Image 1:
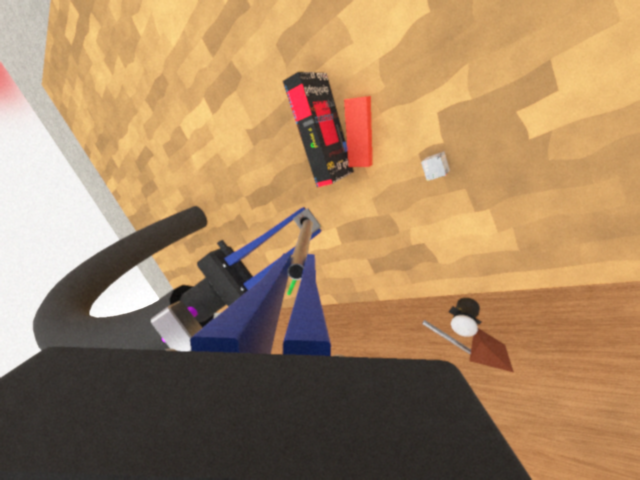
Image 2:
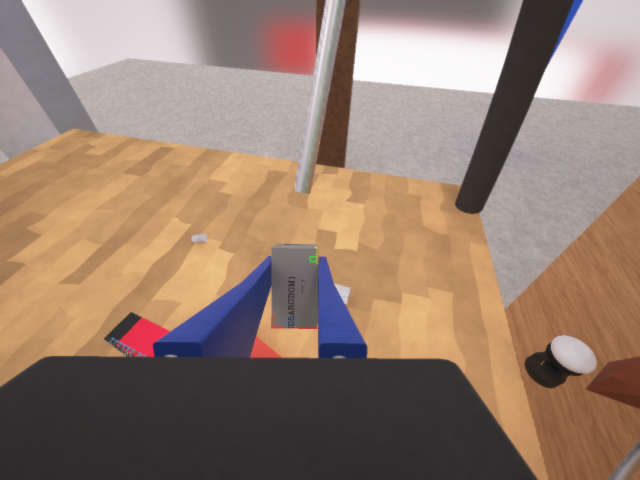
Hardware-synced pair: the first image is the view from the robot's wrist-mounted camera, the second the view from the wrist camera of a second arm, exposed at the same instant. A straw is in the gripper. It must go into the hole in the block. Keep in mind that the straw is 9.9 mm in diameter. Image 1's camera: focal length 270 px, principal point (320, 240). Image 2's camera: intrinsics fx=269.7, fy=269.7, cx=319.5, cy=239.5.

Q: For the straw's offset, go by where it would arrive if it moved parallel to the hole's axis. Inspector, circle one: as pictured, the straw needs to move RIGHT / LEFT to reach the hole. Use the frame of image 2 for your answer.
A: Left

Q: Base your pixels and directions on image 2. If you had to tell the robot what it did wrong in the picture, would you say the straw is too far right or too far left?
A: I'd say it's too far right.

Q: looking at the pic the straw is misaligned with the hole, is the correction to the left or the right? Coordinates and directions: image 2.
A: to the left

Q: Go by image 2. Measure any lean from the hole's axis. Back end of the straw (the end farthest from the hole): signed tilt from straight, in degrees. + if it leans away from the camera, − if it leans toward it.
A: -12°

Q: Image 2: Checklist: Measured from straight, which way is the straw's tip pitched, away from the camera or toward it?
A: The tip is pitched 12° away from the camera.

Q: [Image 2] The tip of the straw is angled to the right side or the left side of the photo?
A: It is angled to the left side.
